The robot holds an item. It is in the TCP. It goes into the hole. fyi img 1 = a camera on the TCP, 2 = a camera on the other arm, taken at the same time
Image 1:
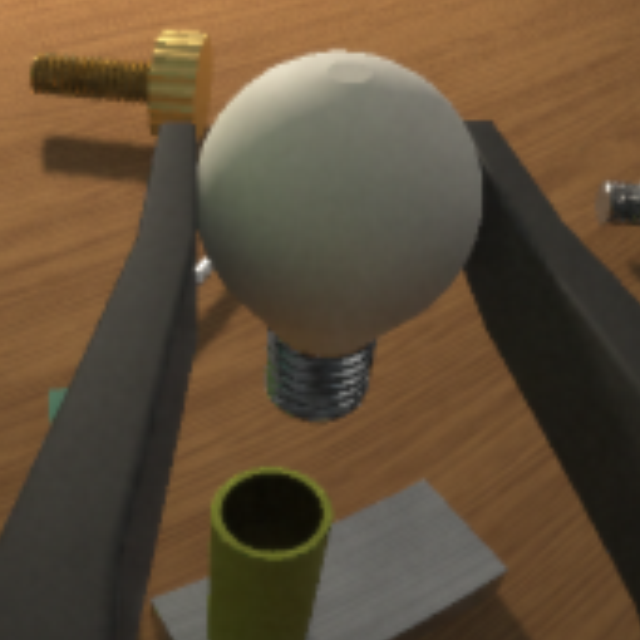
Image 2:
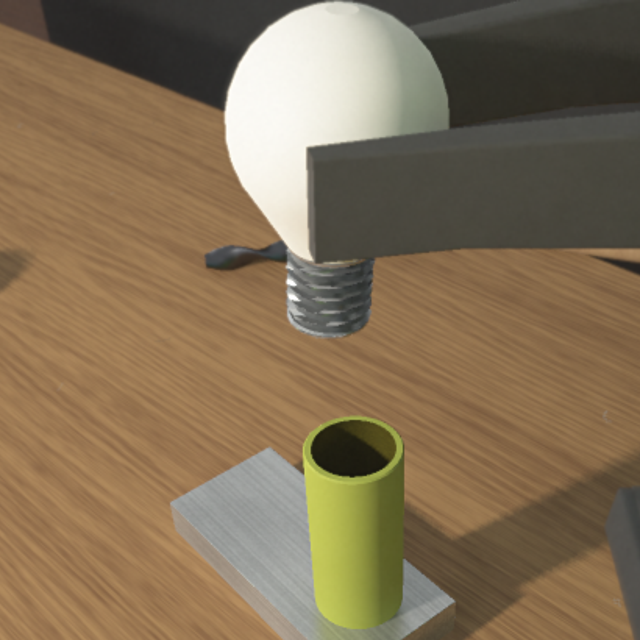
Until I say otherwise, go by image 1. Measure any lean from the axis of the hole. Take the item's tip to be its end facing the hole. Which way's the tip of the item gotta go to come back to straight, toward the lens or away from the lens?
Toward
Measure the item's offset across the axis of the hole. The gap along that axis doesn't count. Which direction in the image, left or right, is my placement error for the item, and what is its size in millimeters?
Right, 5 mm
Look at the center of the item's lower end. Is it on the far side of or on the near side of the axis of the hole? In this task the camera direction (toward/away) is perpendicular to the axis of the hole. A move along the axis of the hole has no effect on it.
Far side
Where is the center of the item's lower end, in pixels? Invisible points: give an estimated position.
(316, 385)
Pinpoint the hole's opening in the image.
(272, 511)
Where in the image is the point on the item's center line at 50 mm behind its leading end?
(345, 126)
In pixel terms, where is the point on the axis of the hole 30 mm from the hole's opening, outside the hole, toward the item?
(284, 403)
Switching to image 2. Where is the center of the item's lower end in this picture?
(328, 316)
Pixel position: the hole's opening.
(353, 447)
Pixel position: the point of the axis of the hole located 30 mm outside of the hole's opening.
(349, 333)
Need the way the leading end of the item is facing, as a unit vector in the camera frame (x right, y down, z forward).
[-0.02, 0.73, 0.68]
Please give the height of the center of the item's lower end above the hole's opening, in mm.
31 mm
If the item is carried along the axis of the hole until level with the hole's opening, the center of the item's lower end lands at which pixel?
(334, 434)
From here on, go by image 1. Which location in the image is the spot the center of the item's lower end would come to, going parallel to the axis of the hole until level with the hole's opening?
(300, 497)
